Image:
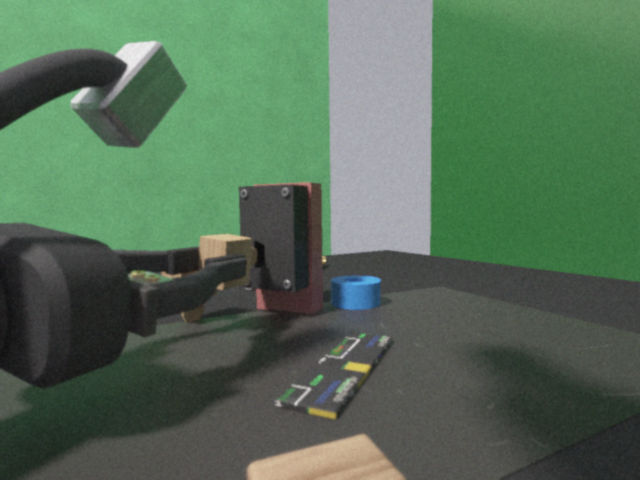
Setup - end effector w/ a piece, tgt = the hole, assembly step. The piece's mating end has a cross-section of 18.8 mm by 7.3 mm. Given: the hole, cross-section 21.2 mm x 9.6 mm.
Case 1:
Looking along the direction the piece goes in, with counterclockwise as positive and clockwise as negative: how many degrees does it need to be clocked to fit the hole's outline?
7°
